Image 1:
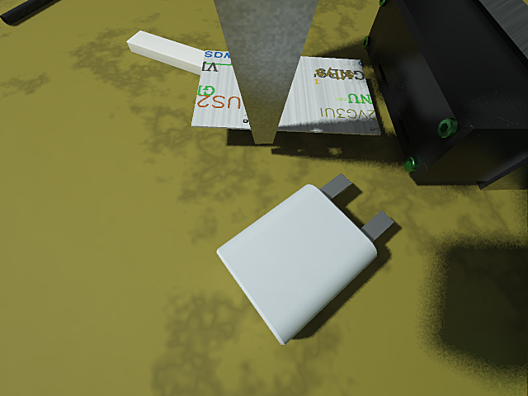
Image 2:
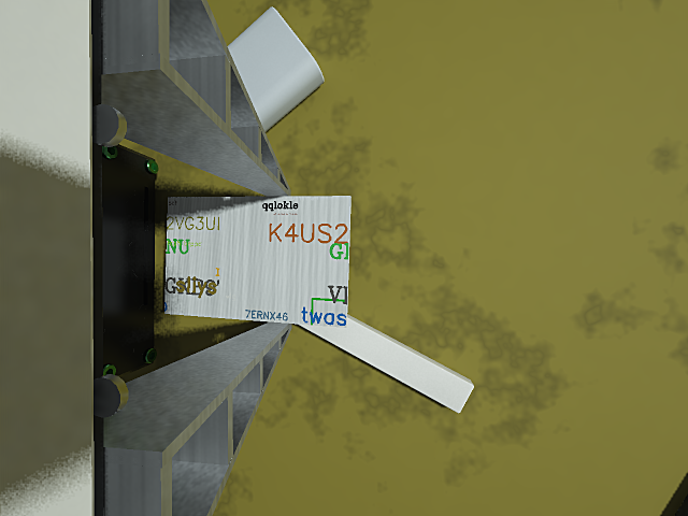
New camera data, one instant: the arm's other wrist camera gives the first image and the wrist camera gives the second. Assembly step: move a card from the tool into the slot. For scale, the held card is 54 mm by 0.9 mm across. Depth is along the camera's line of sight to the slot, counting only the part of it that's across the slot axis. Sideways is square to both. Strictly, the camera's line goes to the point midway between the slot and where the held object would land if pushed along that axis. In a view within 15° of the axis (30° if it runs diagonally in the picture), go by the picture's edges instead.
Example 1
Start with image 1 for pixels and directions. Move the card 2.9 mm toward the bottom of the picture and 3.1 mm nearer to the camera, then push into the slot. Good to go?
Not yet. Tilt the card's rear end 3 degrees toward the bottom of the picture, pivoting on its tip. Then make that move, and guide it straight in.
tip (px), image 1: (369, 94)
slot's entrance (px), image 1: (392, 100)
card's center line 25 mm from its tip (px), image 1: (321, 91)
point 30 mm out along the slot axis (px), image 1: (333, 100)
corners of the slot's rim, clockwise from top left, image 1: (380, 62), (410, 141), (407, 145), (378, 67)
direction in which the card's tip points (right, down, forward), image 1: [1.00, 0.03, 0.05]
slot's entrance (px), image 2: (146, 246)
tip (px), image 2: (166, 255)
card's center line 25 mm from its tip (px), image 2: (215, 257)
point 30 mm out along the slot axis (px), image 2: (204, 246)
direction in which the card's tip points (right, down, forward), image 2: [-0.98, -0.03, 0.19]
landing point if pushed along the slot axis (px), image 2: (145, 255)
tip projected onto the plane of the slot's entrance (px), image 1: (390, 94)
